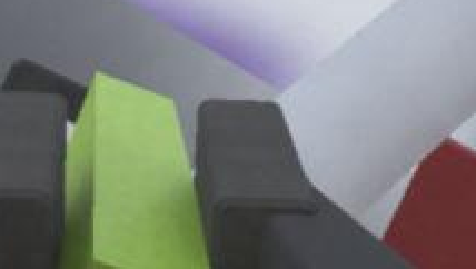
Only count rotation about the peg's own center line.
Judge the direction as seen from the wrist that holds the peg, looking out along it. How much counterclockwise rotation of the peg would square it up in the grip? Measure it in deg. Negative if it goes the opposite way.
+19
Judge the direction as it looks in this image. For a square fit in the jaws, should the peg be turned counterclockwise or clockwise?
Counterclockwise
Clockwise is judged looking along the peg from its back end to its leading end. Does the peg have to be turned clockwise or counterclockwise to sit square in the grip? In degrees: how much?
19° counterclockwise
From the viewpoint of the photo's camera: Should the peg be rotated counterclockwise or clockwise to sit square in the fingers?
Counterclockwise
